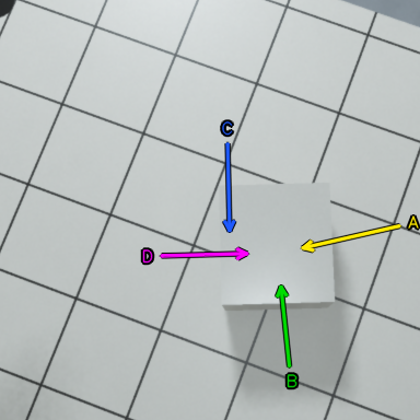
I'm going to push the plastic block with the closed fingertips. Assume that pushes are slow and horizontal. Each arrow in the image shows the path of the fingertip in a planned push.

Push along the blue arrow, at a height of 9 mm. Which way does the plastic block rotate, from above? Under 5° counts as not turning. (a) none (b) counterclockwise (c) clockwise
b
